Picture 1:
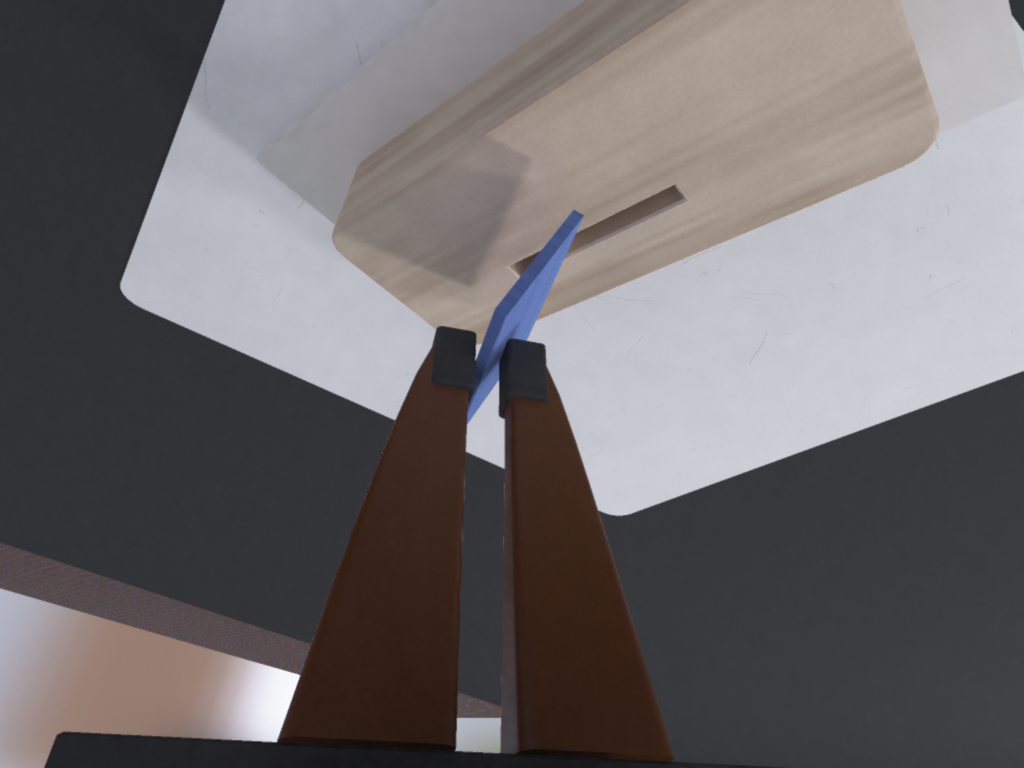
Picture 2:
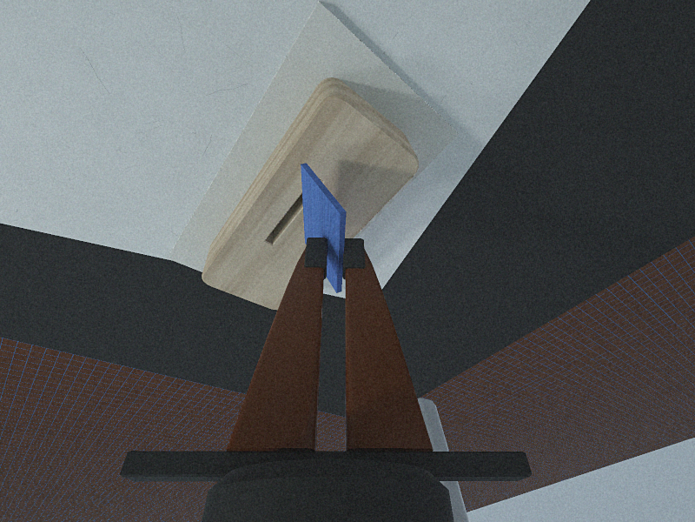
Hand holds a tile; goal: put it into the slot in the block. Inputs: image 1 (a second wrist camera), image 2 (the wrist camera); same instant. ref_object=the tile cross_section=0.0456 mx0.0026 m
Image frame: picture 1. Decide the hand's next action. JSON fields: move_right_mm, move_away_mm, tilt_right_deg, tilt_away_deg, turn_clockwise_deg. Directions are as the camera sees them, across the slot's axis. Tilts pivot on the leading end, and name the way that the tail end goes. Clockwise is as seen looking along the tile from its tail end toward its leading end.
{"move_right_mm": 9.2, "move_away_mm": -7.7, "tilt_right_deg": 20, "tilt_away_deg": 9, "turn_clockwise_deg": 37}
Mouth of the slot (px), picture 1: (590, 236)
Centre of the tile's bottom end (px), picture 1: (548, 281)
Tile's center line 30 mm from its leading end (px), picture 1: (491, 358)
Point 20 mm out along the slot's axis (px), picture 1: (585, 297)
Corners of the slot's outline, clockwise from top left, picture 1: (508, 267), (674, 186), (684, 200), (519, 277)
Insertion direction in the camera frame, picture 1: [0.11, -0.82, 0.56]
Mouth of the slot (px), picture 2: (292, 213)
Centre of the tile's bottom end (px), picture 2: (305, 206)
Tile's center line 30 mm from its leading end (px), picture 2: (332, 245)
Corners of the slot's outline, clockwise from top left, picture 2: (315, 176), (323, 181), (272, 244), (264, 241)
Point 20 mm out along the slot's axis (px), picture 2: (291, 237)
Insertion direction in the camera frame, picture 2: [-0.10, -0.68, 0.72]
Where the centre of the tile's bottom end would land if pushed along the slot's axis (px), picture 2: (305, 196)
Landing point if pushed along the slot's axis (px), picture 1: (550, 256)

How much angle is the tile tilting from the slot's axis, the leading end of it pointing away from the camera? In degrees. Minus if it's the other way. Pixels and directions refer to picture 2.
-1.7

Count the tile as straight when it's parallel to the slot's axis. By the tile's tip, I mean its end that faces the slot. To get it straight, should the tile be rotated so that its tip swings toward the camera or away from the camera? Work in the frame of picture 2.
Away from the camera
